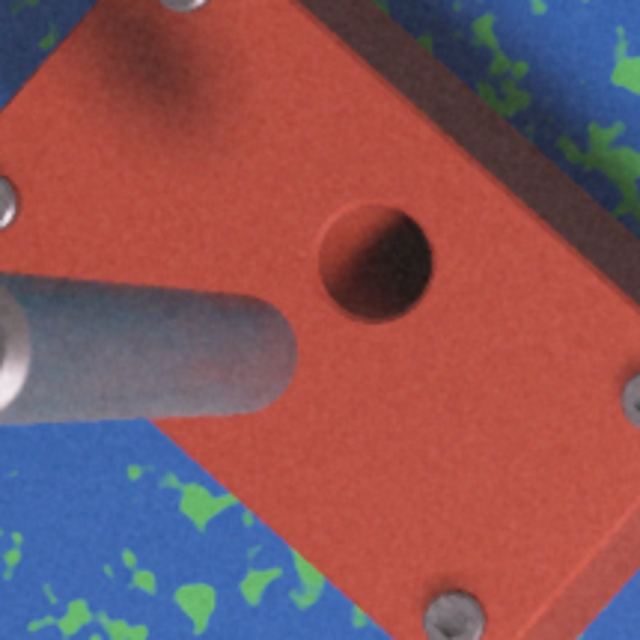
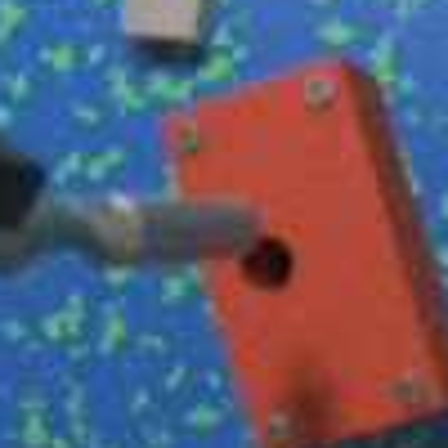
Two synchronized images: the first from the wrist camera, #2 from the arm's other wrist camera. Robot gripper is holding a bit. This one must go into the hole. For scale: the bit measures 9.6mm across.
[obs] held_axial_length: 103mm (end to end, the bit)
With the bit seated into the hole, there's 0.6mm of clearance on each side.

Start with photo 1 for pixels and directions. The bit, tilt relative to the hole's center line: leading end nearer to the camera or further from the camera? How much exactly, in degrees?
2° further
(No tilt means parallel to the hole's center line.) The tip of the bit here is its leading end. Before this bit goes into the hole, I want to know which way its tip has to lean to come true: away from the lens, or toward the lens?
Toward the lens
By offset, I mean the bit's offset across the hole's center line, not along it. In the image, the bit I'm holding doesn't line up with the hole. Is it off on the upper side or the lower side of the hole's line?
lower
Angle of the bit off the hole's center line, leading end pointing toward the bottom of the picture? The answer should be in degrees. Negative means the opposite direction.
1
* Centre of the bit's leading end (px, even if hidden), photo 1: [242, 354]
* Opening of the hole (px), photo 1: [373, 261]
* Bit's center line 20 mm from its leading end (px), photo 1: [133, 351]
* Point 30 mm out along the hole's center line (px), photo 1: [238, 248]
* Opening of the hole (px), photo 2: [265, 265]
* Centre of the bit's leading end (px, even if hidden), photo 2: [236, 228]
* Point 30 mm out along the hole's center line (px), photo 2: [210, 272]
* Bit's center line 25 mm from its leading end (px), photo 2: [174, 230]
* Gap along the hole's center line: 29.3 mm
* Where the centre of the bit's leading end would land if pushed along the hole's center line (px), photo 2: [287, 227]
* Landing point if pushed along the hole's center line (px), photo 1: [372, 351]
